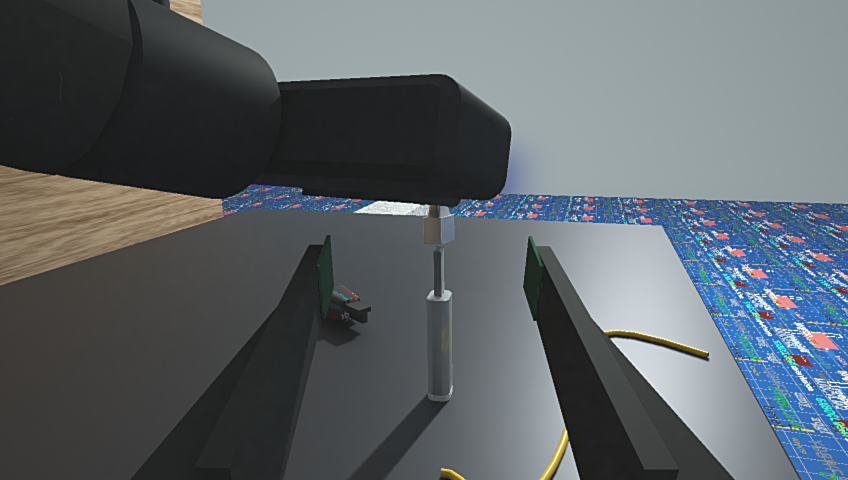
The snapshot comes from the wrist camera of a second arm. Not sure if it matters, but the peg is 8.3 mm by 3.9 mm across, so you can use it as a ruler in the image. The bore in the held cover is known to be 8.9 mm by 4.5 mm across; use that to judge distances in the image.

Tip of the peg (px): (438, 247)
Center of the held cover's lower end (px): (439, 242)
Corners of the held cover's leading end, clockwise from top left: (423, 244), (437, 239), (455, 240), (442, 245)
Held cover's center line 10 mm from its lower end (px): (438, 223)
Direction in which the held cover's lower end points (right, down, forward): [0.03, 0.99, 0.16]
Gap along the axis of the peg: 2.6 mm
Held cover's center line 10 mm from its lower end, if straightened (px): (439, 223)
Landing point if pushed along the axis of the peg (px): (439, 247)

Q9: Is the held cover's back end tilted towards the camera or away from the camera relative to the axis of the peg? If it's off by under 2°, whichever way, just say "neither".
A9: Away

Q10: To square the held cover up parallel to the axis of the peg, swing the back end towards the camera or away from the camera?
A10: Towards

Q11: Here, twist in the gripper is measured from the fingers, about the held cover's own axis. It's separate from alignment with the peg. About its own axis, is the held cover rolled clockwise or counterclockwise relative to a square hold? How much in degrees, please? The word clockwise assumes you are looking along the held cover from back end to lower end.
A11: 0°

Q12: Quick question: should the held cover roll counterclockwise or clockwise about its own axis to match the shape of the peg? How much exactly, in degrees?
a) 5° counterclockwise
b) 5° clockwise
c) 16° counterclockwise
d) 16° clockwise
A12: c

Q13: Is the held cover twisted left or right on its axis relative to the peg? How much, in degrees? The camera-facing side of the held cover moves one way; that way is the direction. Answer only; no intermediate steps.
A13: 16° left

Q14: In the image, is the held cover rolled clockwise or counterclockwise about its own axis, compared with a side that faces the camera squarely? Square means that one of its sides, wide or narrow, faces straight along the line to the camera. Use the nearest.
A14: Clockwise

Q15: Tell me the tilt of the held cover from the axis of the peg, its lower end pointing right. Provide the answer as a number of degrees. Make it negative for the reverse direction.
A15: +1
